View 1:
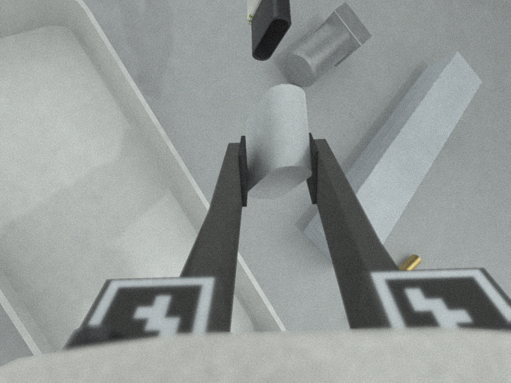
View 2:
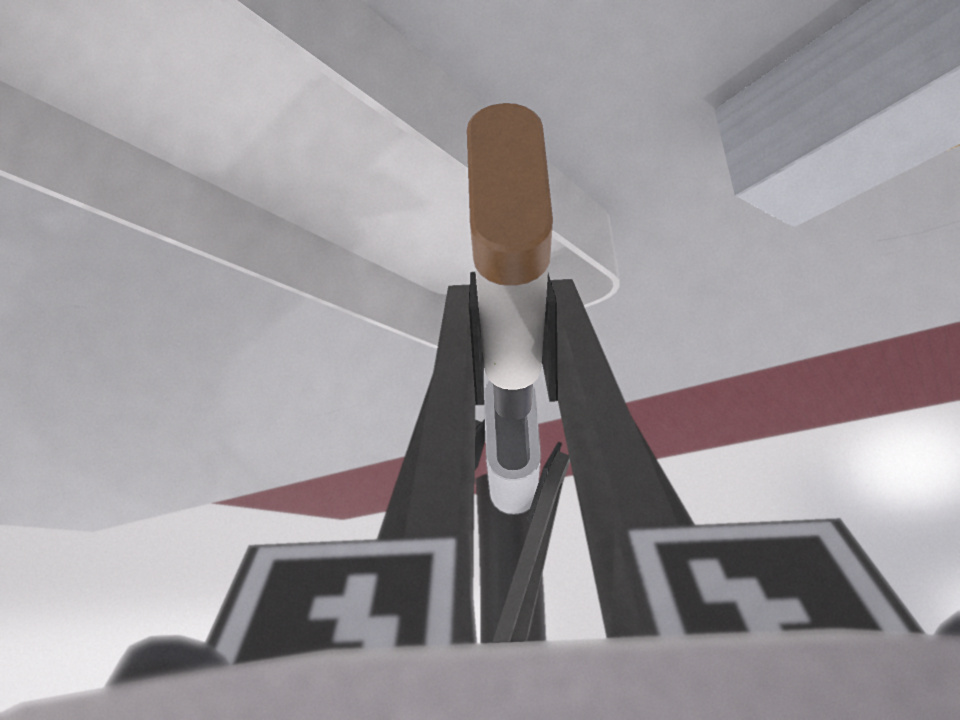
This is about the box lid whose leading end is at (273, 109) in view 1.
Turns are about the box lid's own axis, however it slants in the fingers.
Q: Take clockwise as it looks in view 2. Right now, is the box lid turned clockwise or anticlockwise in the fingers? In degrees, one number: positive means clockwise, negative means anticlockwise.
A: -25
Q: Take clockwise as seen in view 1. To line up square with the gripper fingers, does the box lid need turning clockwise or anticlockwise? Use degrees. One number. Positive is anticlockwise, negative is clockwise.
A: 25
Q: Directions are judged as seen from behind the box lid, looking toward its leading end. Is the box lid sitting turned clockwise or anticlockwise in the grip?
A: clockwise
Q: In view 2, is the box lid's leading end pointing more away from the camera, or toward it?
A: toward
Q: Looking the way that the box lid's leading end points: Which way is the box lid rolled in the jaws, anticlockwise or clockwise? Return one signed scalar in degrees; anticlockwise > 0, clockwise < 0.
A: -25
